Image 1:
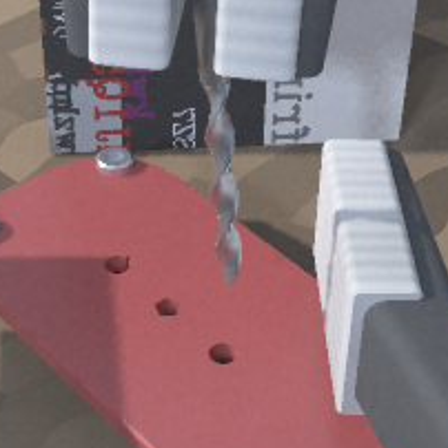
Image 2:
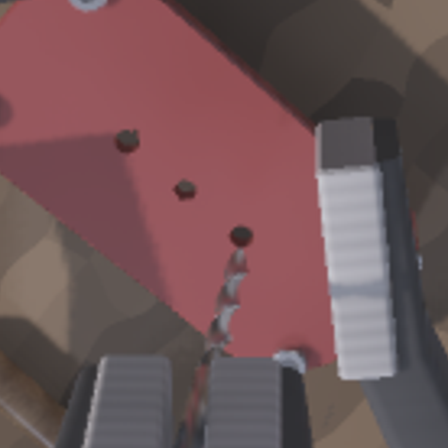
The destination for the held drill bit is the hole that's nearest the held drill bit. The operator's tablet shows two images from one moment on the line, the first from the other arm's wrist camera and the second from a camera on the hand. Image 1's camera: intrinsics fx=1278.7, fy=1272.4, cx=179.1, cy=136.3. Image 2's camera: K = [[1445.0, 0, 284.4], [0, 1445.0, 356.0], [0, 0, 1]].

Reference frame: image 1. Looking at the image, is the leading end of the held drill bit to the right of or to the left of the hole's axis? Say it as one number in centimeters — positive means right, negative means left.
0.1
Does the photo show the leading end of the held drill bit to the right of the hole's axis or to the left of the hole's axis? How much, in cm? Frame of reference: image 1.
0.1 cm right
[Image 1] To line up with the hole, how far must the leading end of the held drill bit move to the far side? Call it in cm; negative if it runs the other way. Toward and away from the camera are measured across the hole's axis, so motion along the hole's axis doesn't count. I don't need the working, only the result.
-0.2
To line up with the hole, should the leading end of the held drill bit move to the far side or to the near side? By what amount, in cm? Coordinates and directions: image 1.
0.2 cm to the near side
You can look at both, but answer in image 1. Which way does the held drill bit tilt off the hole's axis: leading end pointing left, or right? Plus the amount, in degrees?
5 degrees right
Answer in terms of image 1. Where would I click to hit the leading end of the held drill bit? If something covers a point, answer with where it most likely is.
(230, 275)
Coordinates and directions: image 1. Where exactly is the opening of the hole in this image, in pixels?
(222, 353)
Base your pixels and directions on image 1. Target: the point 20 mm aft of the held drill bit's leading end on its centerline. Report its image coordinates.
(219, 139)
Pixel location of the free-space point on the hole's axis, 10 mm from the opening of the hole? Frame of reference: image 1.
(224, 293)
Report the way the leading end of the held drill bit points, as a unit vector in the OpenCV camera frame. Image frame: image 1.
[0.08, 0.80, 0.59]
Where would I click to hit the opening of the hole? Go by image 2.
(241, 236)
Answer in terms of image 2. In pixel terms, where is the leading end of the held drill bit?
(240, 258)
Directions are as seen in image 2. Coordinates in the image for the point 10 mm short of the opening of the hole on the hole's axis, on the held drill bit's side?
(238, 272)
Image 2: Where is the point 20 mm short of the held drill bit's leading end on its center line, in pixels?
(218, 339)
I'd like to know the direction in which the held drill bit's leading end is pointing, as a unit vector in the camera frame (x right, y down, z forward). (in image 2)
[0.11, -0.54, 0.83]
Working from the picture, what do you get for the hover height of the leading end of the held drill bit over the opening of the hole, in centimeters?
1.1
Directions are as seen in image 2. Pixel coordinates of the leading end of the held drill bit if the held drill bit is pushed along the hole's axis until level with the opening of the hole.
(244, 221)
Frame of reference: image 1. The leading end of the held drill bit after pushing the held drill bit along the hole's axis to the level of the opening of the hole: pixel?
(227, 339)
